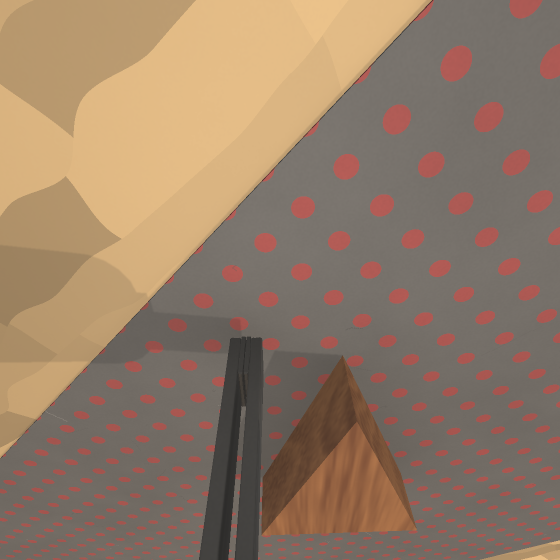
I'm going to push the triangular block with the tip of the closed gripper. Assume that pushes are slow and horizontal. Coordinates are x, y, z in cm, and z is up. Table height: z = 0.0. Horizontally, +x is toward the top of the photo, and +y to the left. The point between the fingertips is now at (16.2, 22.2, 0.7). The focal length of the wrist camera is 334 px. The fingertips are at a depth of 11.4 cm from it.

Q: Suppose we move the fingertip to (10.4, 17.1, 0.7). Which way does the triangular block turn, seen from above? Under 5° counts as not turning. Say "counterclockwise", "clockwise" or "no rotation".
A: clockwise

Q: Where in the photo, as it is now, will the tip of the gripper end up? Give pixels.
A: (371, 439)

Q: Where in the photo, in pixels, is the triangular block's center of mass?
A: (338, 473)

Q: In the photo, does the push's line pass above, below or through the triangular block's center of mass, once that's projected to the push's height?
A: Above it
